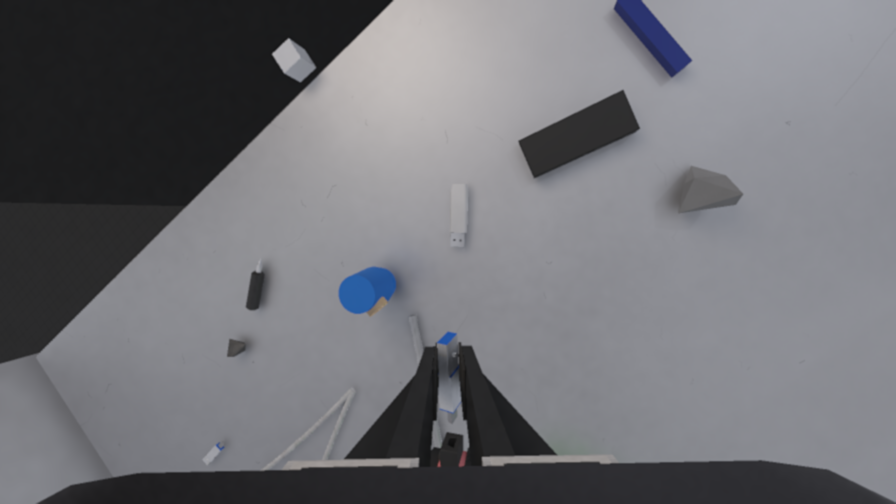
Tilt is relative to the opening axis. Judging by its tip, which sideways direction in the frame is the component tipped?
Right
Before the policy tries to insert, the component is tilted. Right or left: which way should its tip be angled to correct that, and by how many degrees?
Left, 2 degrees
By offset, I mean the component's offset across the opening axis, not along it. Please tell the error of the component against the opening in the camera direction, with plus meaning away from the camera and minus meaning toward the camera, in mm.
-1.6 mm
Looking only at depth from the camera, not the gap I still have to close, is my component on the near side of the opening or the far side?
It's on the near side.
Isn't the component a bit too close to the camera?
Yes
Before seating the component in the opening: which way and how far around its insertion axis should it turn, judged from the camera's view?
counterclockwise 12°
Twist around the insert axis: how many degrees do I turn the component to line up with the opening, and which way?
12°, counterclockwise
